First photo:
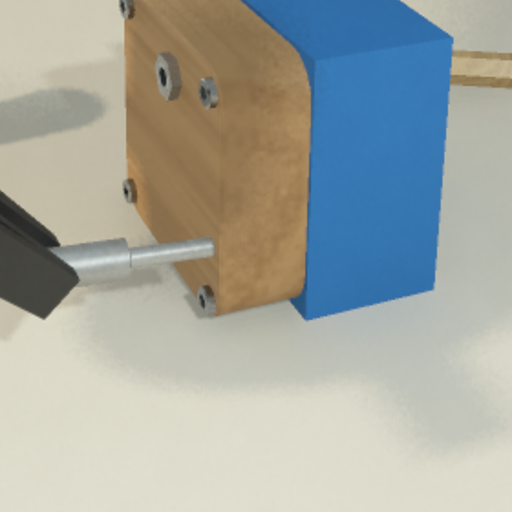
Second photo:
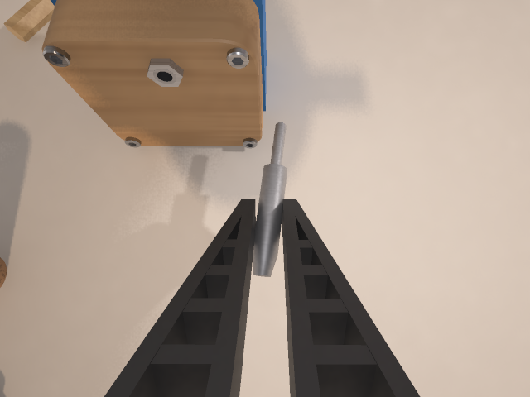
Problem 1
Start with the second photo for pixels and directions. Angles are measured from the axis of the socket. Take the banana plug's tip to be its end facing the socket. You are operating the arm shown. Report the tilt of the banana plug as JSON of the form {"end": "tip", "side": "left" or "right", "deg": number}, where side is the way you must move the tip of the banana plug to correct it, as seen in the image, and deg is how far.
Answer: {"end": "tip", "side": "left", "deg": 6}
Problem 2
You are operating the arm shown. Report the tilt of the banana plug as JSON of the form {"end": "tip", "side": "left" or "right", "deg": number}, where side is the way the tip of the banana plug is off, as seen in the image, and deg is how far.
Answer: {"end": "tip", "side": "right", "deg": 6}
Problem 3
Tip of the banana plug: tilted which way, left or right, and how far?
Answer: 6° to the right
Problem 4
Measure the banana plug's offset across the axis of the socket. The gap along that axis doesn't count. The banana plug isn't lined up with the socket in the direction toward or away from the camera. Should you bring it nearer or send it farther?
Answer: Nearer
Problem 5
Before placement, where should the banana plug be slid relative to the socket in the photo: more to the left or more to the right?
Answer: It should be slid more to the left.
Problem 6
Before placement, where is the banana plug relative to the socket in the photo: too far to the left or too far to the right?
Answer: It's too far to the right.
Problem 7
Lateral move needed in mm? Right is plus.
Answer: -38.7 mm
